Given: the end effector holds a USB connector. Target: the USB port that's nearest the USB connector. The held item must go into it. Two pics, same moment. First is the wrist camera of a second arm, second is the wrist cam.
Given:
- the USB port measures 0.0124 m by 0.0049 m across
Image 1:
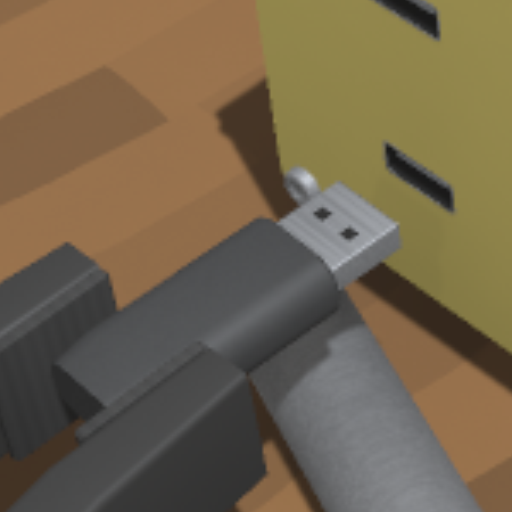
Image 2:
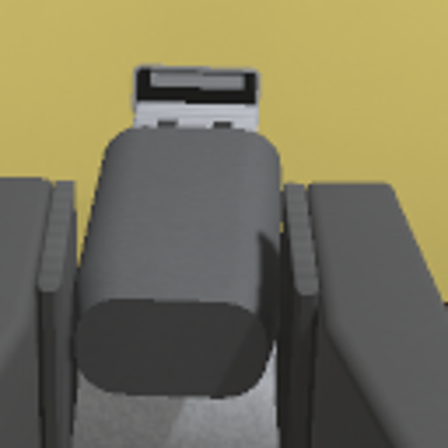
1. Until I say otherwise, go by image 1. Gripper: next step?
Tilt the USB connector's rear end 2.0 degrees towards the camera, pivoting on its leading end. Then push it straight in.
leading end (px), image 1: (370, 213)
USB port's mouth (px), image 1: (418, 177)
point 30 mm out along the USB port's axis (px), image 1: (249, 302)
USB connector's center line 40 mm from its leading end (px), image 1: (126, 382)
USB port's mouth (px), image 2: (196, 92)
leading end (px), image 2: (197, 123)
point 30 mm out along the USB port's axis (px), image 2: (196, 212)
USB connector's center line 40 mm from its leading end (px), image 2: (175, 313)
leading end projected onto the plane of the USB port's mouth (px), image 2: (197, 91)
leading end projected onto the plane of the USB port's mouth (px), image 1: (419, 177)
